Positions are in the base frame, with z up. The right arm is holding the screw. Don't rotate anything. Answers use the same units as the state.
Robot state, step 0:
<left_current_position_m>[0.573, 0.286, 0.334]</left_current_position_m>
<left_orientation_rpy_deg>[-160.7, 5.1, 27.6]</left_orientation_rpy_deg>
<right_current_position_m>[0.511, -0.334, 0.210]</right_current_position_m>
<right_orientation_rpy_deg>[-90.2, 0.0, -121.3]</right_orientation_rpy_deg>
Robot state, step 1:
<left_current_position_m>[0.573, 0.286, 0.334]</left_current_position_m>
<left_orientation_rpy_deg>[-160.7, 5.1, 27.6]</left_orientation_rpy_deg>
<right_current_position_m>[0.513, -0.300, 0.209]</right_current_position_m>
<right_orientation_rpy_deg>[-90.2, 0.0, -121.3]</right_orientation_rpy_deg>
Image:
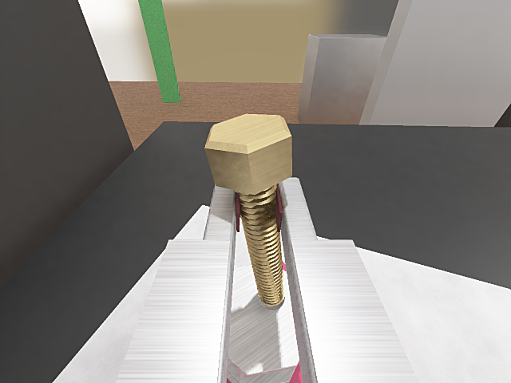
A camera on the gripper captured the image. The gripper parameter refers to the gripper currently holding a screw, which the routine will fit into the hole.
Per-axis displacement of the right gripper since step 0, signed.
[0.002, 0.034, -0.001]
